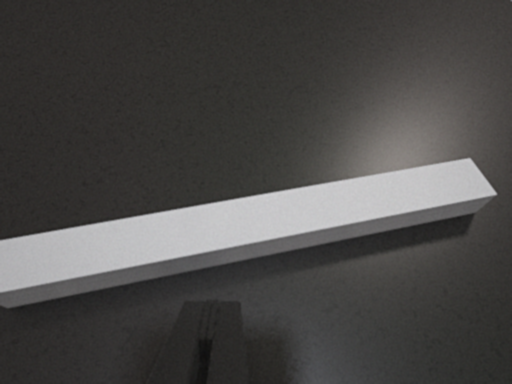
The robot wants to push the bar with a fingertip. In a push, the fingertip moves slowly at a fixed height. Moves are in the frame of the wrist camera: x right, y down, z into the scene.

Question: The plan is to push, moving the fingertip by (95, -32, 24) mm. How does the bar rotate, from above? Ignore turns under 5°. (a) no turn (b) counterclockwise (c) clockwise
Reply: a

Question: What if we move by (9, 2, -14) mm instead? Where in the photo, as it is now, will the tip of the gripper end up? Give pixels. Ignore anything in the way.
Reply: (239, 337)
